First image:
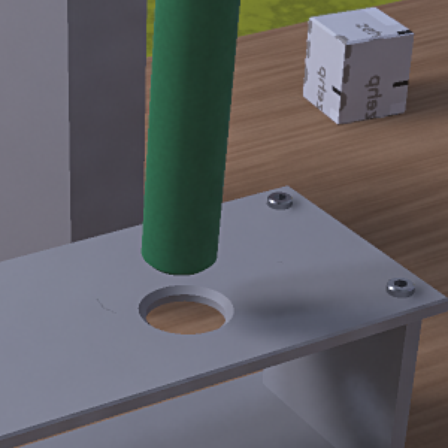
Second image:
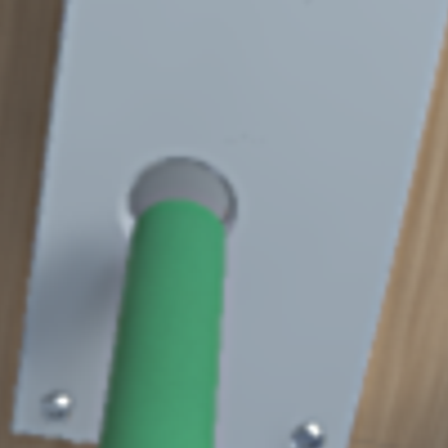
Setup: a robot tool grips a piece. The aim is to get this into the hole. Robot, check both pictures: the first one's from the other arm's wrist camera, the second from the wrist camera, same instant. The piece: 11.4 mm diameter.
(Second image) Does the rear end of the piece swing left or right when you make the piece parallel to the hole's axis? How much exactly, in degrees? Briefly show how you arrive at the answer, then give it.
Tip at (179, 236)
30 mm back along its center line: (163, 386)
If it were straight, that would be at (176, 384)
The difference has a component of 13.7 px left
At about 9.78 px/mm, that's 13.7 / 9.78 = 1.4 mm
Its rear end leans asin(1.4 / 30) = 3° that way, so its tip points right
Final answer: Right, 3°

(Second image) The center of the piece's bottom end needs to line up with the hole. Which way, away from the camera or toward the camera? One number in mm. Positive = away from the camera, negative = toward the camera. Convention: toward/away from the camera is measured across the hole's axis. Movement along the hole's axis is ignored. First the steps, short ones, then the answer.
The second image: tip at (179, 236), hole at (177, 209)
The first image: tip at (178, 259), hole at (186, 309)
Let g be the gap along the axis, d the offset away from the second image's camera, and s the offset to the right in the second image
s ≈ 0.2 mm
In the second image it looks 3.2 mm out along the axis: 0.49 g + 0.87 d = 3.2
In the first image it looks 7.5 mm out along the axis: 0.86 g + 0.33 d + 0.4 s = 7.5
Solving: g = 9.2 mm, d = -1.5 mm
Final answer: 1.5
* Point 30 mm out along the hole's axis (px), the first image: (192, 128)
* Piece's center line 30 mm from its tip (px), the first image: (192, 72)
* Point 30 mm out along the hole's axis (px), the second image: (175, 347)
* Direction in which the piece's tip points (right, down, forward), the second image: [0.08, -0.37, 0.93]
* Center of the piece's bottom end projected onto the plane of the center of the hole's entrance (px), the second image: (179, 198)
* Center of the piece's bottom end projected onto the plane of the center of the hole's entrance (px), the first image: (177, 311)

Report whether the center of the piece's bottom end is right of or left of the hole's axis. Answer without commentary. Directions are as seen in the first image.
Left
